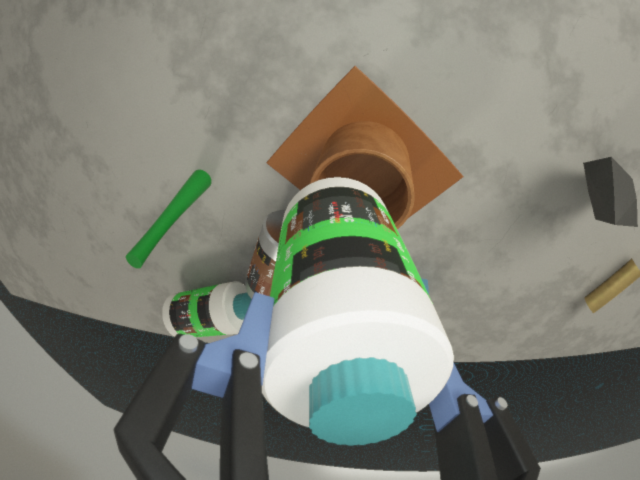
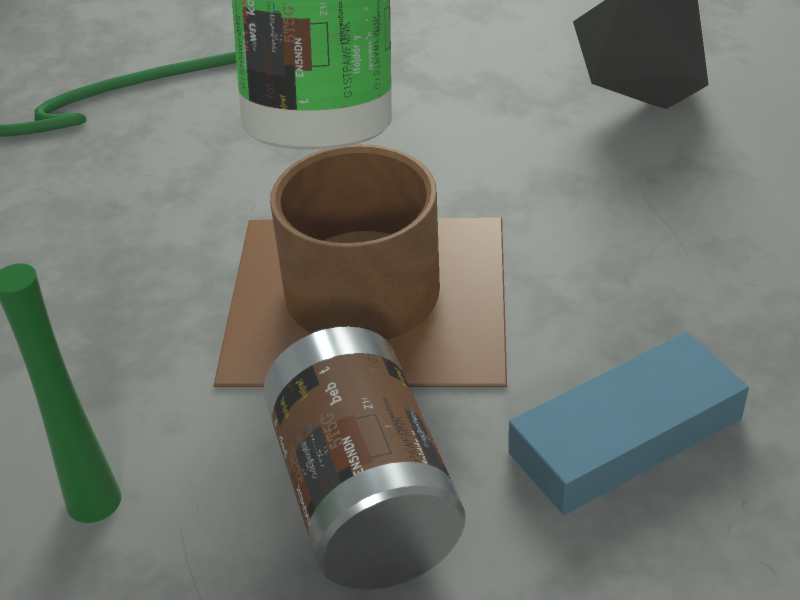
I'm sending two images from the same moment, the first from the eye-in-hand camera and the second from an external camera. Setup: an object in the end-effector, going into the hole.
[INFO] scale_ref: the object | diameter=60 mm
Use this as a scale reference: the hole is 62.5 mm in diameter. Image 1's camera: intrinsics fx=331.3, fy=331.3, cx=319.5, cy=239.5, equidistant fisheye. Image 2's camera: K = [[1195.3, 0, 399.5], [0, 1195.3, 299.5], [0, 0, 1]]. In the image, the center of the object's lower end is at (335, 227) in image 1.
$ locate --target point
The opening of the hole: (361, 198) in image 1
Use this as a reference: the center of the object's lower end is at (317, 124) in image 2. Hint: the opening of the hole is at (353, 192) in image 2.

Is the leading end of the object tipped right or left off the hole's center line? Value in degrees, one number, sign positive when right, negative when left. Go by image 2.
-3
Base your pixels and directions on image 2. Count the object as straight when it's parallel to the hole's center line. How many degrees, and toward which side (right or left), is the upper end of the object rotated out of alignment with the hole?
3° to the right
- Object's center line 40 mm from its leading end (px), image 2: (312, 25)
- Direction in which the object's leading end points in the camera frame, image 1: [-0.02, -0.48, 0.88]
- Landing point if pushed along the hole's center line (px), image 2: (325, 200)
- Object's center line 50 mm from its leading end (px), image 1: (343, 278)
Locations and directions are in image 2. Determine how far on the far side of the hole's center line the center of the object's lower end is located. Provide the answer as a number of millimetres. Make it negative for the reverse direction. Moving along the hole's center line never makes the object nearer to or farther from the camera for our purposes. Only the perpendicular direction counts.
-3.7
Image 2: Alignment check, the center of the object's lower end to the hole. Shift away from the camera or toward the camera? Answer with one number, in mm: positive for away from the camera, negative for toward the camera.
3.7
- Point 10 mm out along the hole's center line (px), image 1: (360, 206)
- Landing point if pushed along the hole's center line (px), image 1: (343, 192)
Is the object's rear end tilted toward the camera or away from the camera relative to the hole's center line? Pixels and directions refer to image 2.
Away
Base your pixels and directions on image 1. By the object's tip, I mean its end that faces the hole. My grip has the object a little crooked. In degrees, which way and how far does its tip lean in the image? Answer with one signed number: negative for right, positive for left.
10°
